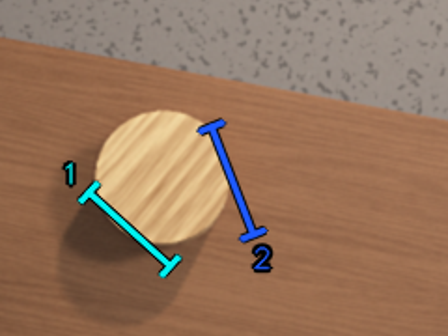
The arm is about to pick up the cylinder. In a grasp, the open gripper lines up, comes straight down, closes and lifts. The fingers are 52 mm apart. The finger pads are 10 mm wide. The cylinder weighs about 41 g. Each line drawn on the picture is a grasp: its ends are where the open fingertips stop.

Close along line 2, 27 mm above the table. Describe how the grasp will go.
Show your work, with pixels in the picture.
Open fingertips: (211, 126) and (253, 234)
Way in: clear.
Between the pads: nothing. They close 3 mm short of it.
Answer: The fingers miss it, and close on air.
